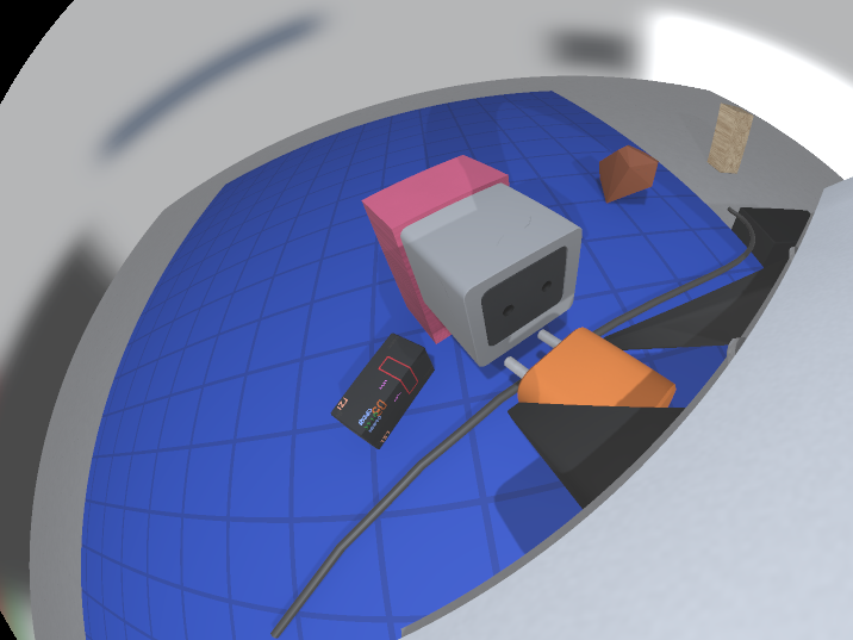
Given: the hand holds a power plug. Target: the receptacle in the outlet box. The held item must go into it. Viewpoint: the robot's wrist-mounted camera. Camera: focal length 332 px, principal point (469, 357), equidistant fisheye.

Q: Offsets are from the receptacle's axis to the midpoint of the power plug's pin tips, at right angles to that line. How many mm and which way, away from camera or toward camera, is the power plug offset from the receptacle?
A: 13.6 mm away from the camera.
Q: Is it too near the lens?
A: No
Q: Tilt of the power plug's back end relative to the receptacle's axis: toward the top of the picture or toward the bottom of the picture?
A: up
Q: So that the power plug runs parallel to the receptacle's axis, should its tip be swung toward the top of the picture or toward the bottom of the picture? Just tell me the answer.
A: up
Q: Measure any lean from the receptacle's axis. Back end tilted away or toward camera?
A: toward
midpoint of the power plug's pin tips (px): (524, 346)
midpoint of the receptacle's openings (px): (528, 298)
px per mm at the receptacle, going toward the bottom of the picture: 2.6
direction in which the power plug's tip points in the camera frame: [-0.60, -0.50, 0.62]
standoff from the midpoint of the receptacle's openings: 0.62 cm
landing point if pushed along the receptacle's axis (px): (514, 337)
